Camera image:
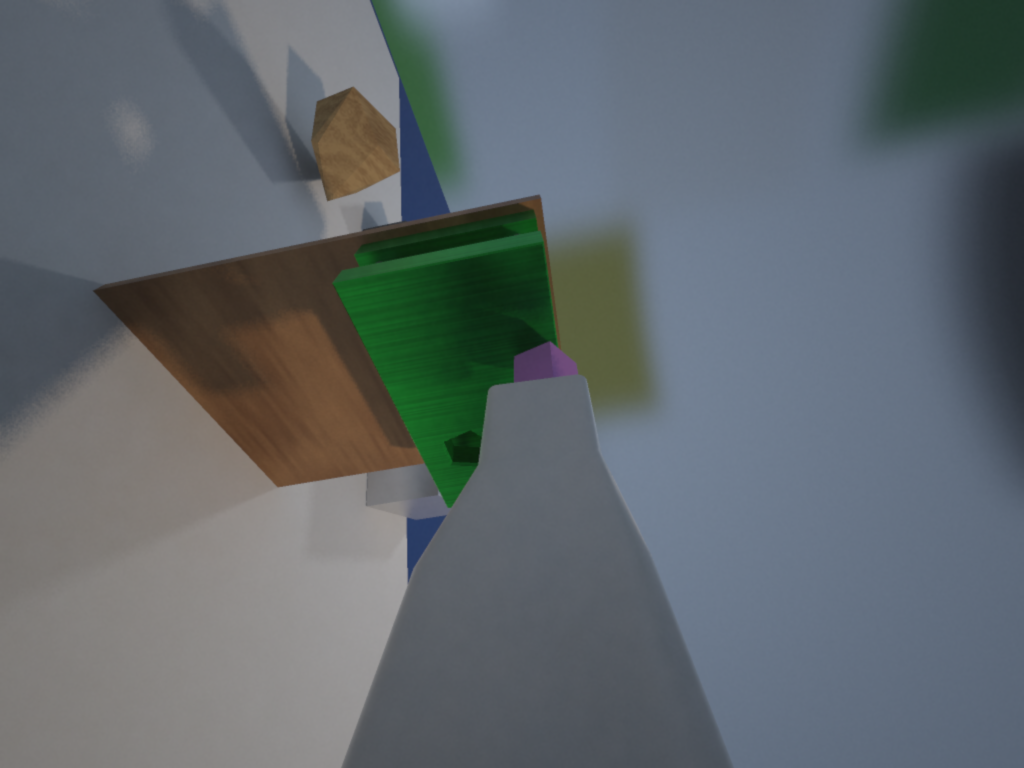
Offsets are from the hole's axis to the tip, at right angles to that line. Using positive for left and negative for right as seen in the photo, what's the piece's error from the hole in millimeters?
-21.9 mm
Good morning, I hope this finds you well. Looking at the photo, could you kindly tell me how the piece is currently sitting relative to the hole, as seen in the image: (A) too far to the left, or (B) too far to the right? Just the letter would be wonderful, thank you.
B
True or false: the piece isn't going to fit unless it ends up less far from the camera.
False
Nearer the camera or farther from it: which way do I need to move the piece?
Farther from it.
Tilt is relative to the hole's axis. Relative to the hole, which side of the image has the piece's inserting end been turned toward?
Right
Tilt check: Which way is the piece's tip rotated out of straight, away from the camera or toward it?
The tip is rotated 3° toward the camera.
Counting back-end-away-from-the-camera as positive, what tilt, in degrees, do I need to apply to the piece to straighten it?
-3 degrees
